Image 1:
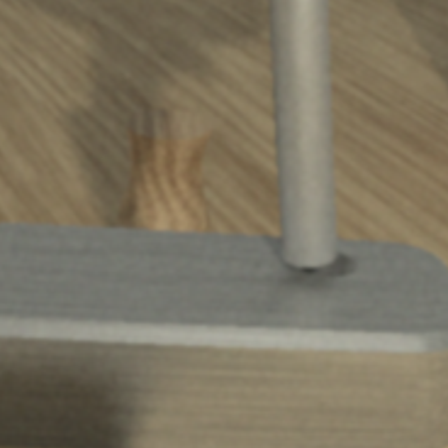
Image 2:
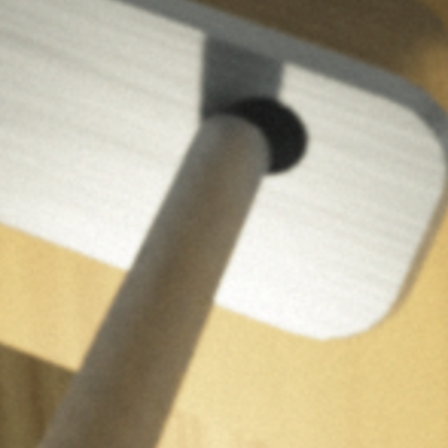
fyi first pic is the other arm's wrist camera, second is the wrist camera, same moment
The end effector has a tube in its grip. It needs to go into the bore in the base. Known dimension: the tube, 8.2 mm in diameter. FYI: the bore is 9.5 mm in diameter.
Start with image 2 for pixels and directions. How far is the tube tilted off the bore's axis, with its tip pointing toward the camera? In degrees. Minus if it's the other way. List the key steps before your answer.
If it were straight, the tube would be seen about 36° from end-on
It's seen about 36° from end-on
Its back end leans 36 - 36 = 0°
So: 0
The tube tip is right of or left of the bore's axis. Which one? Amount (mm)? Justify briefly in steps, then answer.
Tip at (230, 151), bore at (262, 137)
Gap along the axis ≈ 2.0 mm
Pushed straight in, it lands at (233, 139)
Its miss has a component of 28.6 px left
Scale that way ≈ 9.8 px/mm
Offset = 28.6 / 9.8 = 2.9 mm
So: left, 2.9 mm
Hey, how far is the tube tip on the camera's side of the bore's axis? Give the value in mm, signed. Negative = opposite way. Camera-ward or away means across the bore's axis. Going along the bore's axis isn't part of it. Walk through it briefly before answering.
Image 2: tip at (230, 151), bore at (262, 137)
Image 1: tip at (310, 254), bore at (325, 263)
Let g be the gap along the axis, d the offset away from image 2's camera, and s the offset to the right in image 2
s ≈ -2.9 mm
In image 2 it looks 2.0 mm out along the axis: 0.57 g + 0.82 d + 0.01 s = 2.0
In image 1 it looks 1.0 mm out along the axis: 0.91 g - 0.4 d + 0.13 s = 1.0
Solving: g = 2.0 mm, d = 1.1 mm
So: -1.1
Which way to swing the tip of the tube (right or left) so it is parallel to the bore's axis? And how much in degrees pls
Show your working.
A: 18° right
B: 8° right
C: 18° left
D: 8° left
Tip at (230, 151)
30 mm back along its center line: (140, 354)
If it were straight, that would be at (189, 371)
The difference has a component of 51.3 px left
At about 12.18 px/mm, that's 51.3 / 12.18 = 4.2 mm
Its back end leans asin(4.2 / 30) = 8° that way, so its tip points right
So: D
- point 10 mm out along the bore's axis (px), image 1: (332, 201)
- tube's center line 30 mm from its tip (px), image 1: (300, 60)
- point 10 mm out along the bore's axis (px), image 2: (252, 199)
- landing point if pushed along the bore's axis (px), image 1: (308, 266)
